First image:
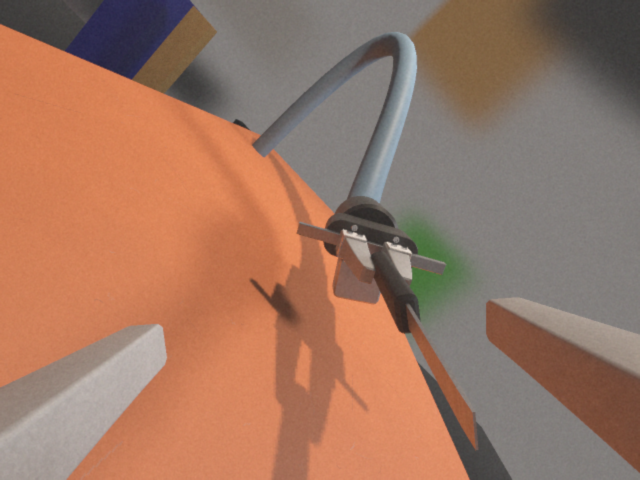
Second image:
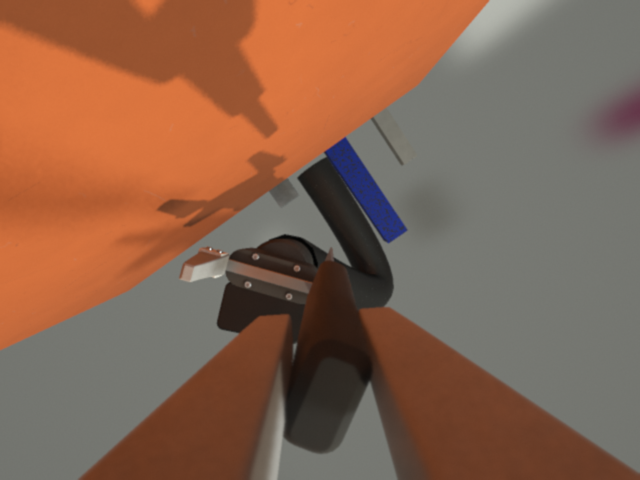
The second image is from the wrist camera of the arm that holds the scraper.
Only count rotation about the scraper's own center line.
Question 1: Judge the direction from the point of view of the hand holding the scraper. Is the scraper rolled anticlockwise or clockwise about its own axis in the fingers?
clockwise
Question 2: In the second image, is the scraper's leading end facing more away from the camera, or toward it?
away
